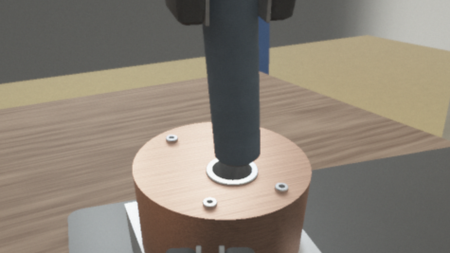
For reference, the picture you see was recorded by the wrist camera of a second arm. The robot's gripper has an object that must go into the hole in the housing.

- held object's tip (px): [237, 157]
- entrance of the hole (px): [232, 169]
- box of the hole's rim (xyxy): [211, 158, 252, 180]
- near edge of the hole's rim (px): [231, 180]
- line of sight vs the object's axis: 57 deg
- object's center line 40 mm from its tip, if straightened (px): [242, 35]
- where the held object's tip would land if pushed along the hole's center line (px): [236, 193]
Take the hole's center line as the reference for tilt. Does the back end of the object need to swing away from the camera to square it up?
Yes
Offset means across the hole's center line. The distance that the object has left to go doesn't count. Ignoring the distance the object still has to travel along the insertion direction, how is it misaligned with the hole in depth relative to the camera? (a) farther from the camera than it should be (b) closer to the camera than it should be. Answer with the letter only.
b
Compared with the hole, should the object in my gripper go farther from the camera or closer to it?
It should go farther from the camera.
